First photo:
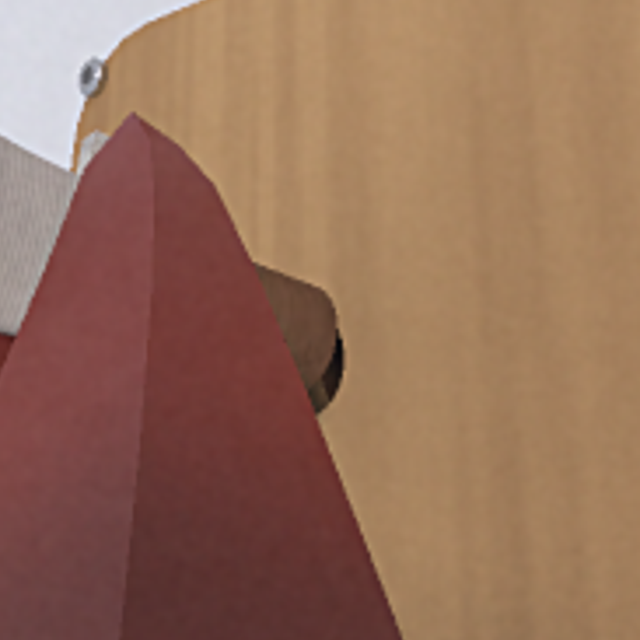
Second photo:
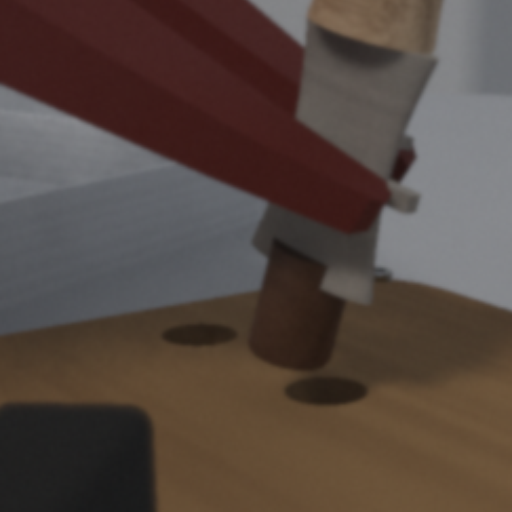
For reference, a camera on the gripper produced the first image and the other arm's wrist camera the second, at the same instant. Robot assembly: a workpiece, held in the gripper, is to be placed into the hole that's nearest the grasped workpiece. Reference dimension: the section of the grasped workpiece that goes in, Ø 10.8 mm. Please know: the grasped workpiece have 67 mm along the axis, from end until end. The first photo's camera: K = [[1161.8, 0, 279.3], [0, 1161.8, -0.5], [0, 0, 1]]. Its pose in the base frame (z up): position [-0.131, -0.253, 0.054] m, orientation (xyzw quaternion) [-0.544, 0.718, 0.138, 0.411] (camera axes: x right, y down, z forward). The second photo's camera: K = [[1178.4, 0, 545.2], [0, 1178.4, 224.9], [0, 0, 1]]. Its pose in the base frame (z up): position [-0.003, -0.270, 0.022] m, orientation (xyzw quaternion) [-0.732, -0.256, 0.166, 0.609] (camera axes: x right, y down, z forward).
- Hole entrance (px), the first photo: [306, 360]
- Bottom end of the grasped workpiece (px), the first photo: [303, 341]
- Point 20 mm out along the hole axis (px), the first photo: [154, 349]
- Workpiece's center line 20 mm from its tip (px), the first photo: [131, 280]
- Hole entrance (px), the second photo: [326, 390]
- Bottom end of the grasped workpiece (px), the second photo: [288, 352]
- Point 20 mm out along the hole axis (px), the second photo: [331, 247]
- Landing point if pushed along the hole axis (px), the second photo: [287, 404]
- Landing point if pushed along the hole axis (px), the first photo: [354, 346]

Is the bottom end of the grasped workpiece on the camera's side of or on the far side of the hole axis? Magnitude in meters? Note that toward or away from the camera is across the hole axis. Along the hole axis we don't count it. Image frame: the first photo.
0.0070 m to the camera's side

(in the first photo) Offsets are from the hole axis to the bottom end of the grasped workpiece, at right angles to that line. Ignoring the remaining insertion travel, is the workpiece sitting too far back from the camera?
No.

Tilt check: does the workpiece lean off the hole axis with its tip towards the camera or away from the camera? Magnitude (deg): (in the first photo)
7.1 degrees towards

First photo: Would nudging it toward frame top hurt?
Yes

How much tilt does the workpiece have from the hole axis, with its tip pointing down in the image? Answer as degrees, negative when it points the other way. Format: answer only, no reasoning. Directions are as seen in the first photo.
11.5

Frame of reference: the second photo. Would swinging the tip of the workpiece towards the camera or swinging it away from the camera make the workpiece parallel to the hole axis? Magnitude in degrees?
6.3 degrees towards

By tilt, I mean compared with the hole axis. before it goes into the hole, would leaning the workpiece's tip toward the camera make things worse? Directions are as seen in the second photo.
no

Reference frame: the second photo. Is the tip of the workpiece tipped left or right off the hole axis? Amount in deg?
11.9 degrees left
